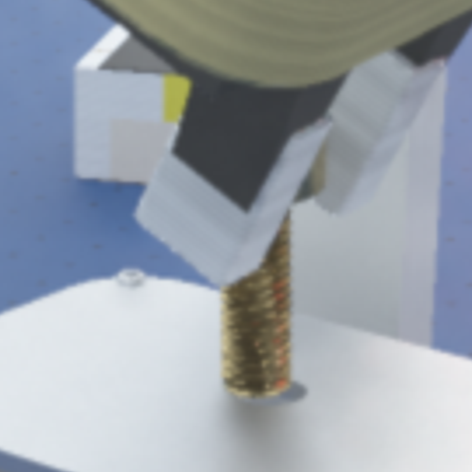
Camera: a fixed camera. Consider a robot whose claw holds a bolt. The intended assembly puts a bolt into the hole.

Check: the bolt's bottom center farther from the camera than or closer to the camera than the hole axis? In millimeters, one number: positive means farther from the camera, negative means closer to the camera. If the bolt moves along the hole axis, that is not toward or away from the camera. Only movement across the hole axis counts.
-0.2
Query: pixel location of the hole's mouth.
(269, 390)
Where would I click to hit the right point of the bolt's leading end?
(291, 384)
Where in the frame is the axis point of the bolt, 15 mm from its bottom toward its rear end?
(255, 282)
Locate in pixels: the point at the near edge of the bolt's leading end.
(256, 399)
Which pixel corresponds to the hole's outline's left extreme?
(230, 389)
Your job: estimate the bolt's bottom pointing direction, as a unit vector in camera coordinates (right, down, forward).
[-0.01, 0.89, 0.45]
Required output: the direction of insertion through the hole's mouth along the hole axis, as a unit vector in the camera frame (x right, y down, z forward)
[-0.05, 0.92, 0.40]
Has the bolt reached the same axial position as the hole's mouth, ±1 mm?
yes
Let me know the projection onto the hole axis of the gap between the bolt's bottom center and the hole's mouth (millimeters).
1.0 mm
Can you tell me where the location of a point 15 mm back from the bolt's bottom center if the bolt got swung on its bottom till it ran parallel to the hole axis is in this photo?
(259, 280)
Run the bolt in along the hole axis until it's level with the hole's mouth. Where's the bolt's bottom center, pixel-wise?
(256, 390)
